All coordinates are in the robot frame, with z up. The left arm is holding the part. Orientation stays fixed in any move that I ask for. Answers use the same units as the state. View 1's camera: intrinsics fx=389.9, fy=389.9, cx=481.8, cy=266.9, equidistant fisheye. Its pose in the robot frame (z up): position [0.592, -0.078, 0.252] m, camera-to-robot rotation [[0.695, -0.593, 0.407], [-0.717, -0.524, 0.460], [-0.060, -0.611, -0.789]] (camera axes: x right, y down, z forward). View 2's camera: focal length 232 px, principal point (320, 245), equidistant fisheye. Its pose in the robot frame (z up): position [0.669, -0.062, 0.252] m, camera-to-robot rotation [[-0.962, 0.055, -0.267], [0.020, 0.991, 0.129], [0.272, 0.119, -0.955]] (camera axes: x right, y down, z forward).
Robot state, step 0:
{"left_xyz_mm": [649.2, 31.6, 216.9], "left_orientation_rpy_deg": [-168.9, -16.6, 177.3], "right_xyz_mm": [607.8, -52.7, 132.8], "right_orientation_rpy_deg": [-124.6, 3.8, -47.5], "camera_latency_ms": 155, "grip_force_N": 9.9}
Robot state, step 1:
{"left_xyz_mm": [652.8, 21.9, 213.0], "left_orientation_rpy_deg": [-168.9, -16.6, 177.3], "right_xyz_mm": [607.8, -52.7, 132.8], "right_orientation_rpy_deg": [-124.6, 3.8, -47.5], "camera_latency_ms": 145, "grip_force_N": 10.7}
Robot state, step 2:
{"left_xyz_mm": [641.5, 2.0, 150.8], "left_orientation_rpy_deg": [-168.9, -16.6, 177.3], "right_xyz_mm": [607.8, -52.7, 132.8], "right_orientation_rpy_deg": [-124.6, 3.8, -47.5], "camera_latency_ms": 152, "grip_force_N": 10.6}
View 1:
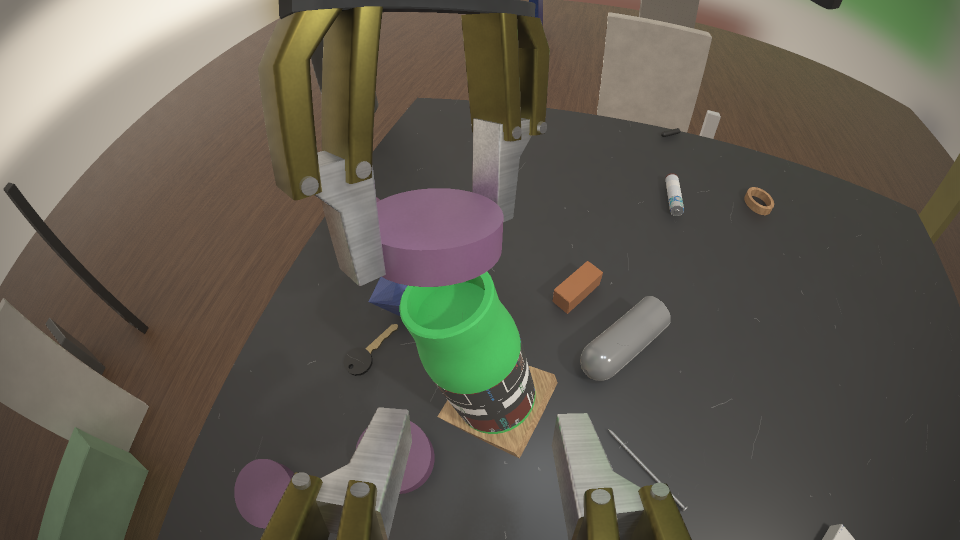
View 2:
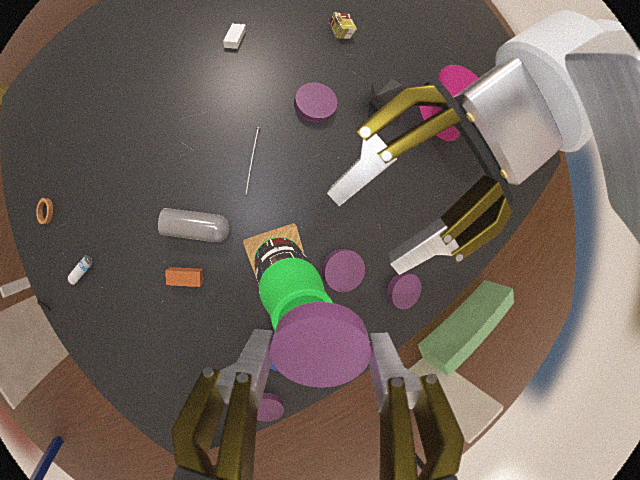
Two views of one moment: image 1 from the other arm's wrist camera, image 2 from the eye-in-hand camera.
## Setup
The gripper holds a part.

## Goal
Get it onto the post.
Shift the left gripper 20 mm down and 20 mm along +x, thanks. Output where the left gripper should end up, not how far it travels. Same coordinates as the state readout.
[661.5, 2.0, 130.8]
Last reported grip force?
10.6 N
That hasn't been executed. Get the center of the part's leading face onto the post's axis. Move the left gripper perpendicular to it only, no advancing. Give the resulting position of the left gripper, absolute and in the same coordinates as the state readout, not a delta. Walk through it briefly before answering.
Now at [641.5, 2.0, 150.8]
Move by [-0.3, 9.0, -1.8]
x: 641.5 - 0.3 = 641.2
y: 2.0 + 9.0 = 11.0
z: 150.8 - 1.8 = 149.0
=> [641.2, 11.0, 149.0]
